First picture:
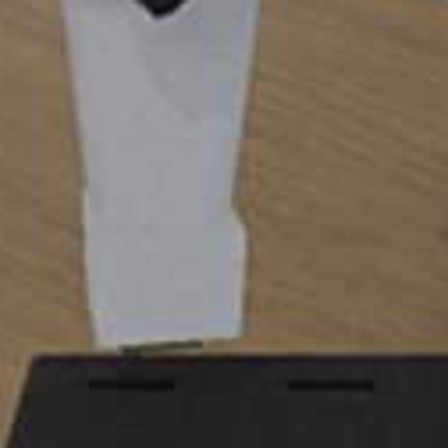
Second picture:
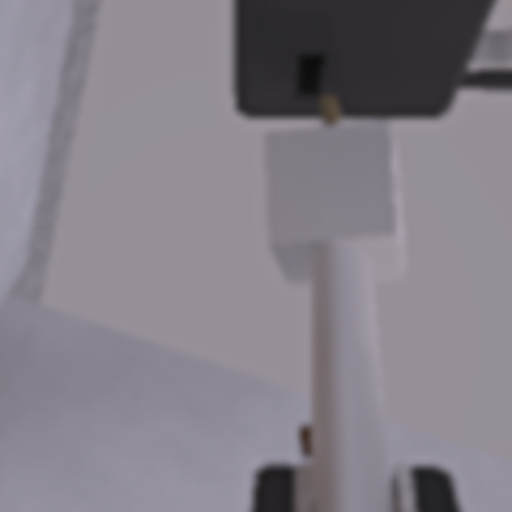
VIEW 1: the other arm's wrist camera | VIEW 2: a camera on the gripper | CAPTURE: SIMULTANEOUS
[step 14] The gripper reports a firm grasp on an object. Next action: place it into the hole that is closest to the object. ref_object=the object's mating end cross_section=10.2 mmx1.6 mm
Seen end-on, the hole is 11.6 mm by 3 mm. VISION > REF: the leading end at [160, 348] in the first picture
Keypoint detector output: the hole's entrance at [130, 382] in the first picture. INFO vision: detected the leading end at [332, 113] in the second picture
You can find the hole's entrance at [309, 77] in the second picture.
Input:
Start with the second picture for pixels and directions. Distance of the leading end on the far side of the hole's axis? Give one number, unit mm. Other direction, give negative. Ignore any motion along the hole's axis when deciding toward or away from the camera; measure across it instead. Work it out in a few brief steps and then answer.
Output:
The second picture: leading end at [332, 113], hole at [309, 77]
The first picture: leading end at [160, 348], hole at [130, 382]
Let g be the gap along the axis, d the offset away from the second picture's camera, and s the offset to the right in the second picture
s ≈ 2.7 mm
In the second picture it looks 4.2 mm out along the axis: 0.9 g + 0.43 d = 4.2
In the first picture it looks 3.9 mm across the axis (right is positive): -1.0 d - 0.02 s = 3.9
Solving: g = 6.6 mm, d = -4.0 mm
Answer: -4.0

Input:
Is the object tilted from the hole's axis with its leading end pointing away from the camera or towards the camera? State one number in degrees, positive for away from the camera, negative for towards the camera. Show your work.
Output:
If it were straight, the object would be seen about 66° from end-on
It's seen about 65° from end-on
Its back end leans 66 - 65 = 1° towards the camera, so its leading end points away from the camera
Answer: 1

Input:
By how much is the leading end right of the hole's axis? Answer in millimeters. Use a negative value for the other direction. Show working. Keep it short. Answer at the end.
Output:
Leading end at [332, 113], hole at [309, 77]
Gap along the axis ≈ 6.6 mm
Pushed straight in, it lands at [331, 62]
Its miss has a component of 22.3 px right
Scale that way ≈ 8.22 px/mm
Offset = 22.3 / 8.22 = 2.7 mm
Answer: 2.7

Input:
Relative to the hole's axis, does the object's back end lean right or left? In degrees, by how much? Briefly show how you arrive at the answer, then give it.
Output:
Leading end at [332, 113]
30 mm back along its center line: [345, 359]
If it were straight, that would be at [337, 361]
The difference has a component of 8.5 px right
At about 8.88 px/mm, that's 8.5 / 8.88 = 1.0 mm
Its back end leans asin(1.0 / 30) = 2° that way, so its leading end points left
Answer: right, 2°

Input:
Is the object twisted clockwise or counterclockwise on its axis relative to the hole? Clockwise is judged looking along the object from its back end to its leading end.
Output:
counterclockwise

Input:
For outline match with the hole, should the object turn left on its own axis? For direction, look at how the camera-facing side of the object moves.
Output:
no

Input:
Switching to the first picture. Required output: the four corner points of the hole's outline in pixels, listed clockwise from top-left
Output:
[87, 375], [175, 375], [174, 388], [85, 388]

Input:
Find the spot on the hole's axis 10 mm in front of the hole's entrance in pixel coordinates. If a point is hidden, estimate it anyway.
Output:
[127, 315]

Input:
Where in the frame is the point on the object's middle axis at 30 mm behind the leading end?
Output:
[161, 115]

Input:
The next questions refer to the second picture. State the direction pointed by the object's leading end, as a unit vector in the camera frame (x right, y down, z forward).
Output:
[-0.03, -0.97, 0.25]

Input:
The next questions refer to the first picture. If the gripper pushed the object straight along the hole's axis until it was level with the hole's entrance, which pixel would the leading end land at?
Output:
[161, 392]
